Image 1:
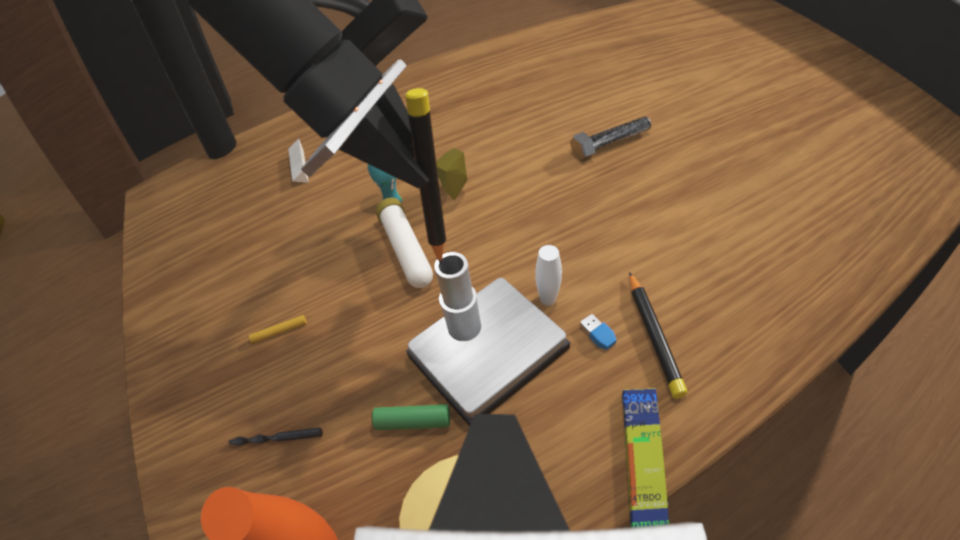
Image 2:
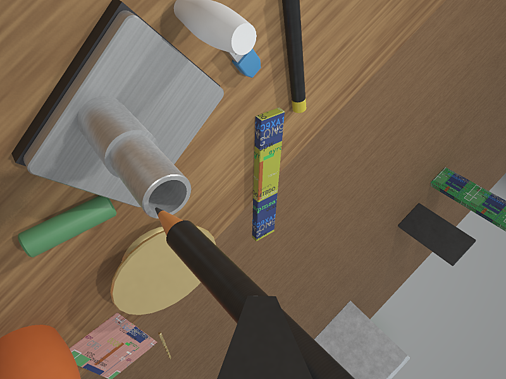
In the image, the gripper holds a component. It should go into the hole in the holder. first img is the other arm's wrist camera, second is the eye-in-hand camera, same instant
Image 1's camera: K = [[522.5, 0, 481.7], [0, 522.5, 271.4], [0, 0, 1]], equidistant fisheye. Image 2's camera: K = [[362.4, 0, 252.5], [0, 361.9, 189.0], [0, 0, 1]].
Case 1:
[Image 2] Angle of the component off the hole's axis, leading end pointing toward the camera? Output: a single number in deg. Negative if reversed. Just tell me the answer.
-8

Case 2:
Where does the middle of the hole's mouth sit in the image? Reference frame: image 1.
(450,264)

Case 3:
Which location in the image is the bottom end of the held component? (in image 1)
(440,264)

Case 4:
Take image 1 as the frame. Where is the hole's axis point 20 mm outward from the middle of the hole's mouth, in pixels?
(446,243)

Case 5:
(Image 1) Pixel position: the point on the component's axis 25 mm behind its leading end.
(436,232)

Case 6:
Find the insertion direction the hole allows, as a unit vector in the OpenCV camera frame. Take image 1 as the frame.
[0.09, 0.62, 0.78]

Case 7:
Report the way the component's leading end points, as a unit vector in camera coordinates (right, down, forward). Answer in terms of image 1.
[0.06, 0.73, 0.68]

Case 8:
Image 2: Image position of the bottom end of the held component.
(156,208)

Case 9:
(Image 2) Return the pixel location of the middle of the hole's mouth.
(168,197)

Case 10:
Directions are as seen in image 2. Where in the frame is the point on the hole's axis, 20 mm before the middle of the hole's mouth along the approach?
(194,228)

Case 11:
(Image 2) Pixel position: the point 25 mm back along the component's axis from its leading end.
(188,242)

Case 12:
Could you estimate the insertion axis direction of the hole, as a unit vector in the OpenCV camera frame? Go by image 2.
[-0.60, -0.54, 0.59]

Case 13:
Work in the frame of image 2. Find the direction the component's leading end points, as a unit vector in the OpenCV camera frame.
[-0.61, -0.42, 0.67]

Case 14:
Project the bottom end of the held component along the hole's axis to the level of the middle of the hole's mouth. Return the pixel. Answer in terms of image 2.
(154,206)

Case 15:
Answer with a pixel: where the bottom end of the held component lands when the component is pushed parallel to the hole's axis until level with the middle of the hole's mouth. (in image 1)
(441,266)
